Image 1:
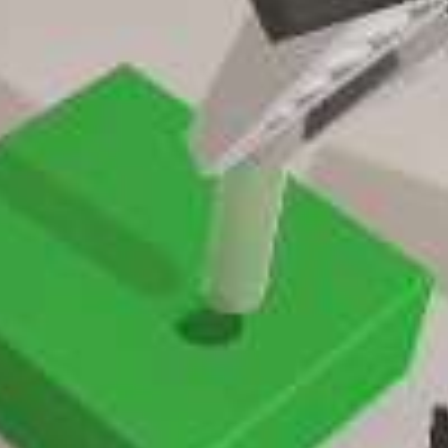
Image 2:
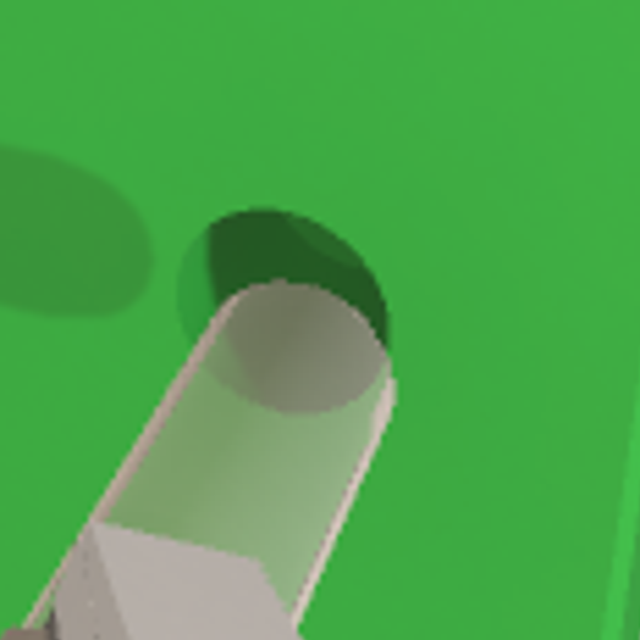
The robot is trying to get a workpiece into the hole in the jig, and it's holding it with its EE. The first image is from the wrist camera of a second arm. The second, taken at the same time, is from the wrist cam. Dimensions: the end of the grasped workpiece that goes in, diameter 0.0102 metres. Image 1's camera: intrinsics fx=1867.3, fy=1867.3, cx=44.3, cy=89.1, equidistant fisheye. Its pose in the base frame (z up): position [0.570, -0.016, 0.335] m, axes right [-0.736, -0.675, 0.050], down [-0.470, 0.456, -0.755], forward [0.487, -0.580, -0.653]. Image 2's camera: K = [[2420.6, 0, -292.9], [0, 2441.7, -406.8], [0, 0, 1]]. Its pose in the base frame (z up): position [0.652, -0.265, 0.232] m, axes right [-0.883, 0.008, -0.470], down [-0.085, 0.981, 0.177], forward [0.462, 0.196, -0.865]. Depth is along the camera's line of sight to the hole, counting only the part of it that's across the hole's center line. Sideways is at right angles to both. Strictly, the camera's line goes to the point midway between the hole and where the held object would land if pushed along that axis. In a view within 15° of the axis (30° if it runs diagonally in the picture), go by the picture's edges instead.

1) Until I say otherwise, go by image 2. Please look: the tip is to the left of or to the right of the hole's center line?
right

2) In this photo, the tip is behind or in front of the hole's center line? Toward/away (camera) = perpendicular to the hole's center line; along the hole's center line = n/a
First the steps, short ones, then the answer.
Image 2: tip at (302, 363), hole at (280, 312)
Image 1: tip at (232, 293), hole at (206, 319)
Let g be the gap along the axis, d the offset away from image 2's camera, and s the offset to the right in image 2
s ≈ 2.3 mm
In image 2 it looks 1.6 mm out along the axis: 0.5 g + 0.86 d - 0.01 s = 1.6
In image 1 it looks 4.8 mm out along the axis: 0.68 g - 0.41 d - 0.61 s = 4.8
Solving: g = 7.6 mm, d = -2.5 mm
So: in front

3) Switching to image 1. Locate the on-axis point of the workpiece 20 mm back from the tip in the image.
(247, 209)

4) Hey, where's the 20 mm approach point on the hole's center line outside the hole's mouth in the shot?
(220, 236)

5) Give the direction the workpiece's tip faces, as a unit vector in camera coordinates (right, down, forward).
[-0.05, 0.74, 0.67]

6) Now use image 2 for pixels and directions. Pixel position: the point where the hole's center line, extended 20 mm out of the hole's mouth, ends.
(175, 485)

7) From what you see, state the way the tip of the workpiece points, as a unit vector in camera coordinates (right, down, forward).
[0.46, -0.19, 0.87]

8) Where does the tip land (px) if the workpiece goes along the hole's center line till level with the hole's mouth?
(337, 302)

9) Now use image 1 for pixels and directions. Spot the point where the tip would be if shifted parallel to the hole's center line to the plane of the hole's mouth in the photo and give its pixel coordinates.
(226, 324)

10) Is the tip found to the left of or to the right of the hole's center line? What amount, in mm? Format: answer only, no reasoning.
3.4 mm right

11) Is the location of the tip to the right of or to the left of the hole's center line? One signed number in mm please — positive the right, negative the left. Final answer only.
3.4
